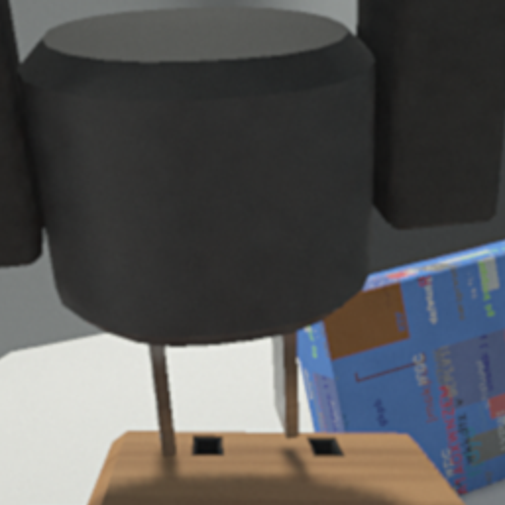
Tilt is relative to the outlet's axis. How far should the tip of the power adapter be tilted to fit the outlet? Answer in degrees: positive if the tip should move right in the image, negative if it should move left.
-4°

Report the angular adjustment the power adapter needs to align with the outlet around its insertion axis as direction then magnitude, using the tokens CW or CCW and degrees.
CW 7

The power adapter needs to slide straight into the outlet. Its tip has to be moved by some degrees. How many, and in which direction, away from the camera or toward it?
20 degrees, toward the camera.

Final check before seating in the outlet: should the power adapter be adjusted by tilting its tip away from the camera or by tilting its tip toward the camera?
It should be adjusted by tilting its tip 20° toward the camera.

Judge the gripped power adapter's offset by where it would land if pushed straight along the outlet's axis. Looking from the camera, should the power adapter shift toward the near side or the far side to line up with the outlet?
Far side

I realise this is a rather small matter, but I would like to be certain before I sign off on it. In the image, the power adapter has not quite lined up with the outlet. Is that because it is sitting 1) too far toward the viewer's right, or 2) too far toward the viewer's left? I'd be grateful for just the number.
2

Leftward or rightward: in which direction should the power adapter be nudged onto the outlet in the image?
Rightward

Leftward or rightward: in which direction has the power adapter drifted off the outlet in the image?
Leftward
